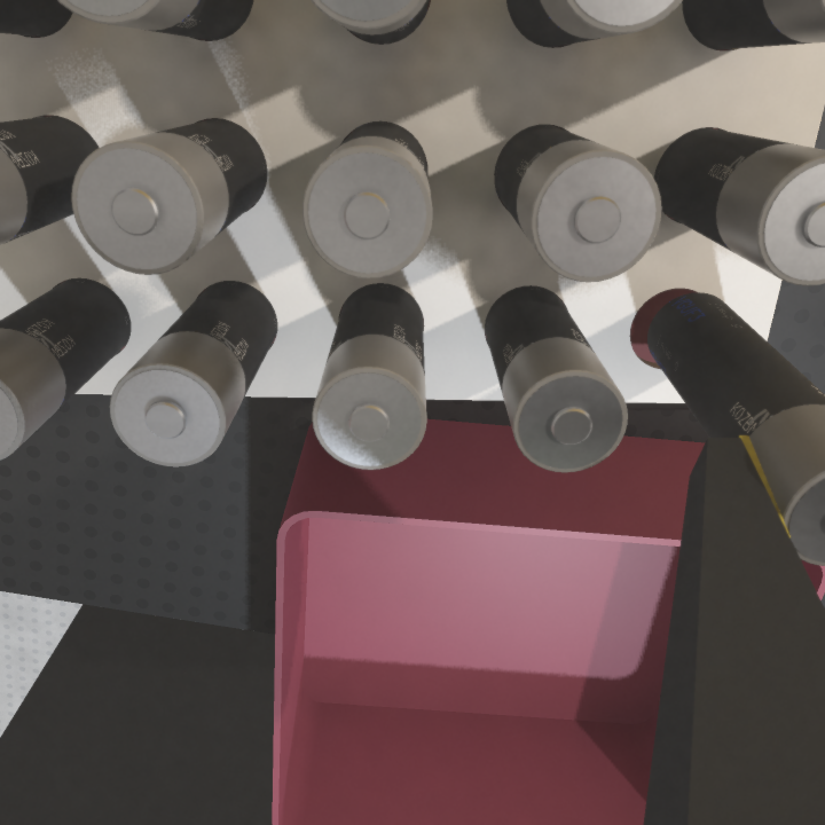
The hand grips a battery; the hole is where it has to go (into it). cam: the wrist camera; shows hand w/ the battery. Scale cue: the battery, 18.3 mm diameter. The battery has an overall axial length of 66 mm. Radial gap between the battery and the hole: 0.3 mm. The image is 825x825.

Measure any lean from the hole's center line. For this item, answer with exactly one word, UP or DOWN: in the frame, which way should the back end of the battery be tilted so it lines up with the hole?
UP
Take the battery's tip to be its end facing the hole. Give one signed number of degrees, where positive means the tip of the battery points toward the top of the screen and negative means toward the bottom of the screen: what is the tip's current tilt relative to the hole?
4
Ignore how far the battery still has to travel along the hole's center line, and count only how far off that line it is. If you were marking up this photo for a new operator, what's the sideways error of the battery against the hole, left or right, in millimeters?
Right, 3 mm
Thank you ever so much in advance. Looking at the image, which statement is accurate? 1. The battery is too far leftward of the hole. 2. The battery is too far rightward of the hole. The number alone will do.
2
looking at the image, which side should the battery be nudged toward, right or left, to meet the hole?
left
